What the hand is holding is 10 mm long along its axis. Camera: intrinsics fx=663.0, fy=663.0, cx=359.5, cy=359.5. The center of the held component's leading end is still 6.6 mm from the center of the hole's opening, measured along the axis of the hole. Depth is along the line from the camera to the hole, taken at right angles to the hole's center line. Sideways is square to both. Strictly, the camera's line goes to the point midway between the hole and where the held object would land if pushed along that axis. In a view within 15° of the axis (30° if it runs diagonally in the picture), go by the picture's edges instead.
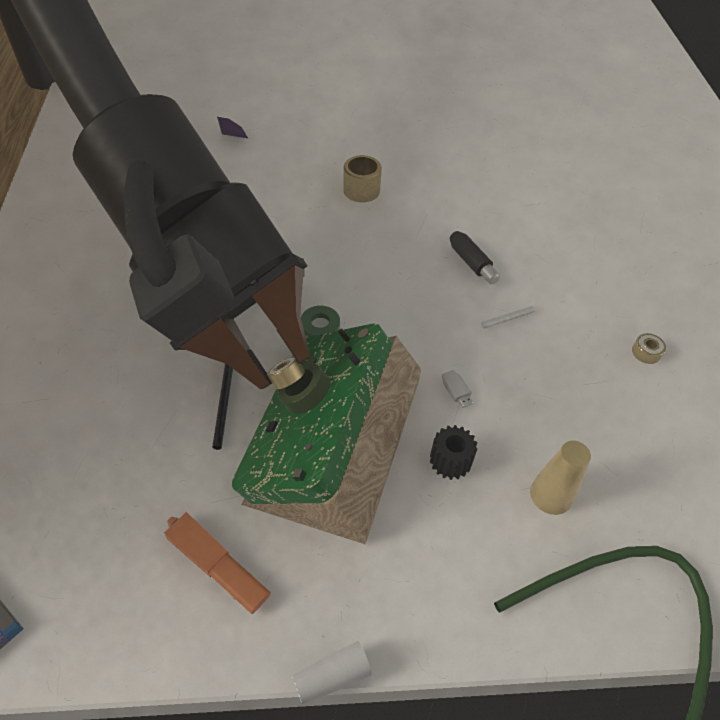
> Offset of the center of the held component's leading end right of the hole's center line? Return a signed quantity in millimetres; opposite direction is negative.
-2.5

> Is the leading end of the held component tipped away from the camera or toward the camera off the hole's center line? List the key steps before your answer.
Leading end at (289, 379)
10 mm back along its center line: (281, 365)
If it were straight, that would be at (279, 368)
The difference has a component of 2.0 px away from the camera
At about 0.85 px/mm, that's 2.0 / 0.85 = 2.4 mm
Its rear end leans asin(2.4 / 10) = 14° that way, so its leading end points toward the camera
=> Toward

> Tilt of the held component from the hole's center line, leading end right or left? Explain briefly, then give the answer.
Leading end at (289, 379)
10 mm back along its center line: (281, 365)
If it were straight, that would be at (279, 368)
The difference has a component of 3.2 px right
At about 1.71 px/mm, that's 3.2 / 1.71 = 1.9 mm
Its rear end leans asin(1.9 / 10) = 11° that way, so its leading end points left
=> Left
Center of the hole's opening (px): (298, 382)
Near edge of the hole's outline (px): (305, 389)
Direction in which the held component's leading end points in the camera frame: [0.47, 0.82, 0.32]
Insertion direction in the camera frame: [0.52, 0.64, 0.56]
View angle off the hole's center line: 58°
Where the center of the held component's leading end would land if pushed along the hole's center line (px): (296, 386)
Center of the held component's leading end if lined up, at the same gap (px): (292, 375)
